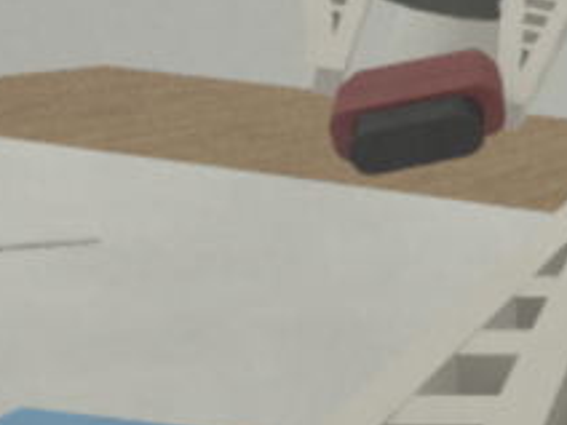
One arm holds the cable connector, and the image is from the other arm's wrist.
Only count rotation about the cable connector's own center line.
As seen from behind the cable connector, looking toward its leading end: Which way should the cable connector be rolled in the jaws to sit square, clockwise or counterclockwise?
Counterclockwise
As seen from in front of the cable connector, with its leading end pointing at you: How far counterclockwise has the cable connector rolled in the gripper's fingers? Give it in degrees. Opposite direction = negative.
24
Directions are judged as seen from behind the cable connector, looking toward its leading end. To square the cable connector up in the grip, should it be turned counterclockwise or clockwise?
Counterclockwise
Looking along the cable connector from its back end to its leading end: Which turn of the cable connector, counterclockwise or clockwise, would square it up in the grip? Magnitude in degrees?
24 degrees counterclockwise
